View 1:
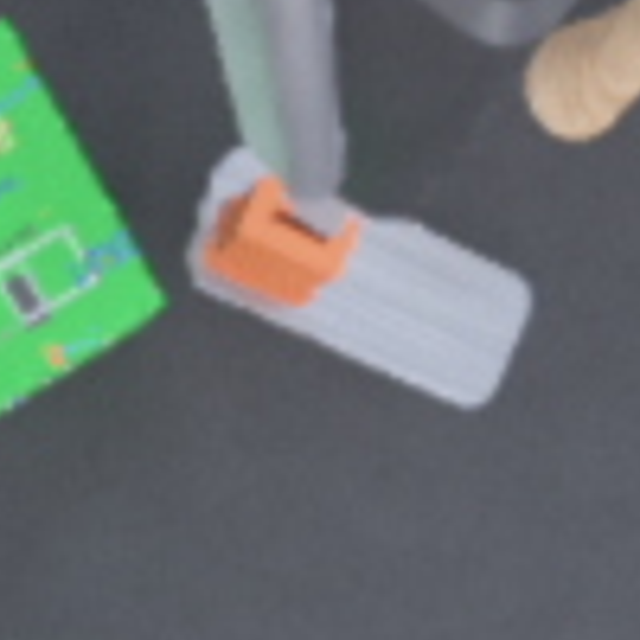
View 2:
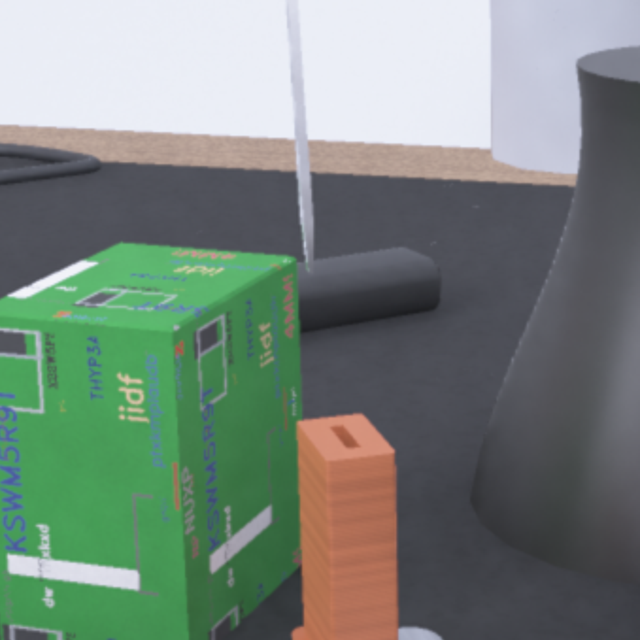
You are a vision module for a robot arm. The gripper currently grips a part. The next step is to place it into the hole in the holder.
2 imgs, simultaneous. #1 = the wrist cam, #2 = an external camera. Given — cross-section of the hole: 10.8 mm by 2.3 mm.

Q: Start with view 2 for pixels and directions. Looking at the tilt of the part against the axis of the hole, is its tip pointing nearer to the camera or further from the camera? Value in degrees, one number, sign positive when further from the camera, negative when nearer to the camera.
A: -7
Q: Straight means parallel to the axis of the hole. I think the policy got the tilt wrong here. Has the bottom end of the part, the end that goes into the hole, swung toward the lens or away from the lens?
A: toward
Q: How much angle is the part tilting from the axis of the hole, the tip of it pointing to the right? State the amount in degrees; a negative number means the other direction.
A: 2
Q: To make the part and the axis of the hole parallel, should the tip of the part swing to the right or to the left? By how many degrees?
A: 2 deg left
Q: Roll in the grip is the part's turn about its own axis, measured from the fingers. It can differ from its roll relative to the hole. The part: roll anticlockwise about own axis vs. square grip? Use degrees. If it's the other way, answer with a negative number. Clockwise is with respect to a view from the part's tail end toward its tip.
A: 17
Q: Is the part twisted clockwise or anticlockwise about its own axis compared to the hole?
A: Clockwise
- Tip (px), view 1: (308, 222)
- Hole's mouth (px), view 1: (300, 226)
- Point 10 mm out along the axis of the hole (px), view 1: (311, 217)
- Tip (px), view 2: (310, 271)
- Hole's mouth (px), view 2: (344, 436)
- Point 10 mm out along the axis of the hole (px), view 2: (343, 375)
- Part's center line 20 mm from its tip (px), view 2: (301, 139)
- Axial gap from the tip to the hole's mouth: 26.2 mm
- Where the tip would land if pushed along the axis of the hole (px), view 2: (315, 435)
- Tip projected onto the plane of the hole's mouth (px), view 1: (280, 243)
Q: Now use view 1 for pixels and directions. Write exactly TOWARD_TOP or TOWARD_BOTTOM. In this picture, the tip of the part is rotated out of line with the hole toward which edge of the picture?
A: TOWARD_BOTTOM
